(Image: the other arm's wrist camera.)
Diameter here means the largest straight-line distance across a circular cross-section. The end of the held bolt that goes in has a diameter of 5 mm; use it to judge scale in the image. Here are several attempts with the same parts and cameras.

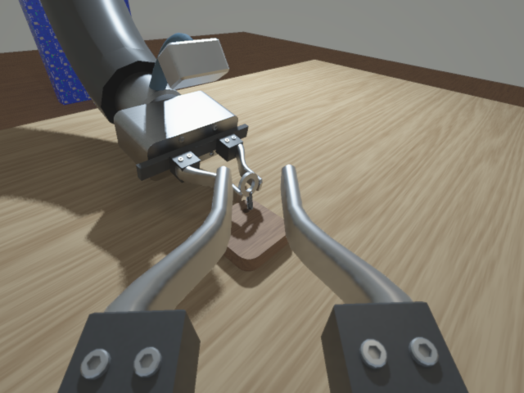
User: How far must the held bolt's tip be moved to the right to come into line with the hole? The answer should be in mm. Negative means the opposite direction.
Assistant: -3.5
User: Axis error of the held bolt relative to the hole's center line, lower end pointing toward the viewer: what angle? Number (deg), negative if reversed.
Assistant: 4.2
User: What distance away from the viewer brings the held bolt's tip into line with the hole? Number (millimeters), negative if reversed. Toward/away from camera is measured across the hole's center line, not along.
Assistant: -0.7

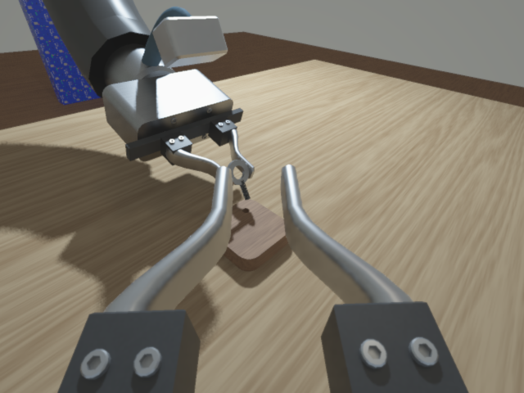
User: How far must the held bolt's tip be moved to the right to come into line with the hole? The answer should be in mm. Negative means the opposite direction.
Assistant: -1.3
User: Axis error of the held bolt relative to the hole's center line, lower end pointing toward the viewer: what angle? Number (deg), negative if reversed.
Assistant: 20.1
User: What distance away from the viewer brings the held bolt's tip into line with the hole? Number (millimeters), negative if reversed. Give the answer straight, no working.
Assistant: -0.8
